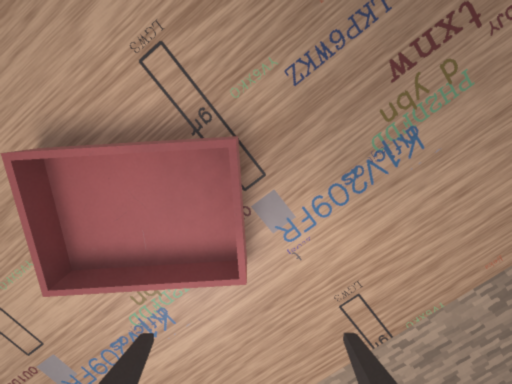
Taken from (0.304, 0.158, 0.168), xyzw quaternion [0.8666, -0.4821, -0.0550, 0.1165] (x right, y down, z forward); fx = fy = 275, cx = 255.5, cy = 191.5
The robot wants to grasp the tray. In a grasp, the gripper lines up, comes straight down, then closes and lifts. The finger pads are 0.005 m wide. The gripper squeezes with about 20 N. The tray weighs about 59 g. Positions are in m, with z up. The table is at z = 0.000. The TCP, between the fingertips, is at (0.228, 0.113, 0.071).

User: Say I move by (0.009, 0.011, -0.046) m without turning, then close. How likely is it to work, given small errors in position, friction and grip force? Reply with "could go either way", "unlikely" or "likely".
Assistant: could go either way

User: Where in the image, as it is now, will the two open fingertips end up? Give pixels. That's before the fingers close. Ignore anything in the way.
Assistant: (172, 255) and (312, 256)

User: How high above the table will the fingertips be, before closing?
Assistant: 0.026 m
